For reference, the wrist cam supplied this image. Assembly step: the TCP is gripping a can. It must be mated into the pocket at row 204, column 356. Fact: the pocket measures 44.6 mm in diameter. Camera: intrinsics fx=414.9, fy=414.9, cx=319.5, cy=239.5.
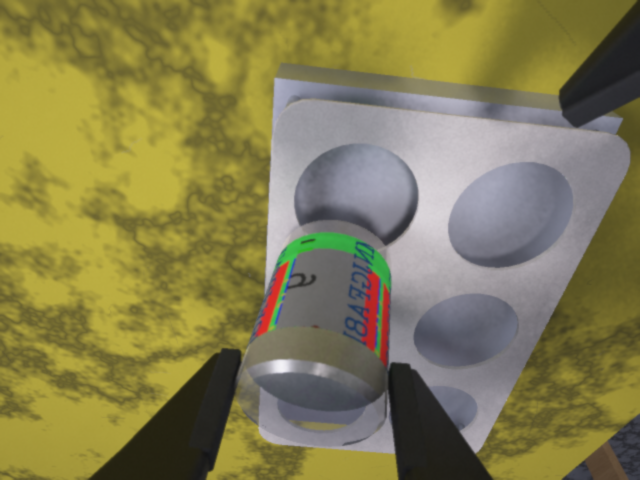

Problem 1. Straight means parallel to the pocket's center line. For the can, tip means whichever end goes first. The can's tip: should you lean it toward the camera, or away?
away

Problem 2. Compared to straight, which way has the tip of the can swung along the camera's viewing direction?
Toward the camera

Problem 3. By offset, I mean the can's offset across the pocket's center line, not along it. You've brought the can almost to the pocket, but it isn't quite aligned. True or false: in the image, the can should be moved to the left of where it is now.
False

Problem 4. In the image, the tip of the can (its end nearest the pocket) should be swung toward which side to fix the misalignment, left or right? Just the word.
left

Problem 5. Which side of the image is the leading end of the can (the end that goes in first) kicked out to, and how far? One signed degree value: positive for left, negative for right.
-8.6°

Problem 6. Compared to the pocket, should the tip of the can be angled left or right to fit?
Left.

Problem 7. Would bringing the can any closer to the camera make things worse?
No
